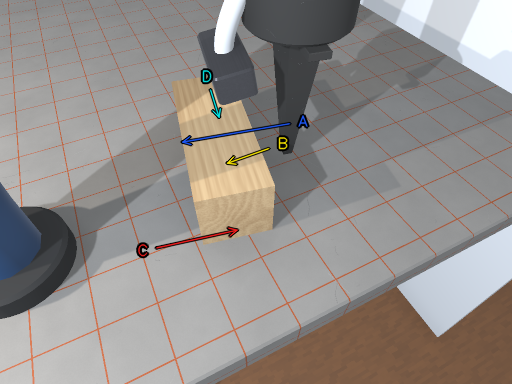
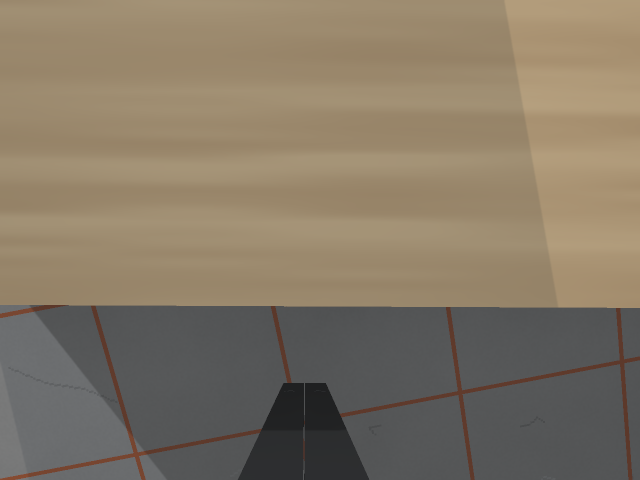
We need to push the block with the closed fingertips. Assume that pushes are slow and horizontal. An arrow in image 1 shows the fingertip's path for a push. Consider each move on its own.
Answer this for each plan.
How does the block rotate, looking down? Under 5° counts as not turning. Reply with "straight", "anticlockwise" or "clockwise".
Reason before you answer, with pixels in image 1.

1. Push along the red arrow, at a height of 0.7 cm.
Center of mass: (218, 150)
Path: (156, 247) to (237, 230)
Looking along the push, its line passes 7.7 cm right of the center of mass.
Pushing on the right turns it counterclockwise.
Answer: anticlockwise

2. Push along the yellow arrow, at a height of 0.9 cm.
Center of mass: (218, 150)
Path: (268, 148) to (227, 163)
Looking along the push, its line passes 0.1 cm left of the center of mass.
That leaves almost no lever to turn it.
Answer: straight
